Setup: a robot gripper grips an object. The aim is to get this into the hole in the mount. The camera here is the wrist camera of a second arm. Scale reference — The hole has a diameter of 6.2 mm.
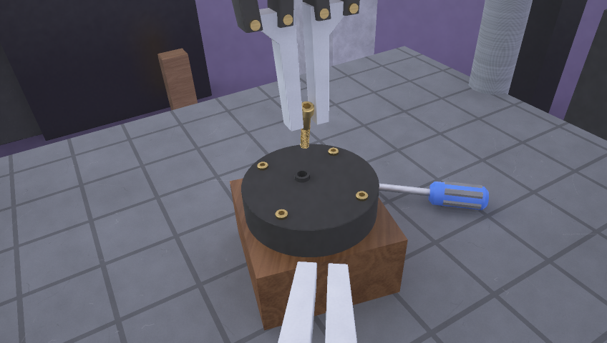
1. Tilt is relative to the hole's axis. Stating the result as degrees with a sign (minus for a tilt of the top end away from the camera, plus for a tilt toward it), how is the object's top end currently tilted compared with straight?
+17°
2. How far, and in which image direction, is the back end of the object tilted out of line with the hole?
3° to the right
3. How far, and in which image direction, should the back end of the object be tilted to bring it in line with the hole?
3° to the left
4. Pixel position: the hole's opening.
(302, 173)
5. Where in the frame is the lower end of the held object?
(304, 145)
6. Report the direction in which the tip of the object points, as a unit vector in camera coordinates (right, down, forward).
[-0.03, 0.59, 0.80]
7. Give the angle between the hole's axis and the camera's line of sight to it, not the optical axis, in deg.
53 degrees
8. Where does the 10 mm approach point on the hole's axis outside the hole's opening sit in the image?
(301, 160)
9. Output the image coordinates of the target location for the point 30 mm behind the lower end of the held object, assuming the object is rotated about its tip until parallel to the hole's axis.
(302, 98)
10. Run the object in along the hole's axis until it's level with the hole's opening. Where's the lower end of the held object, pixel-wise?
(305, 175)
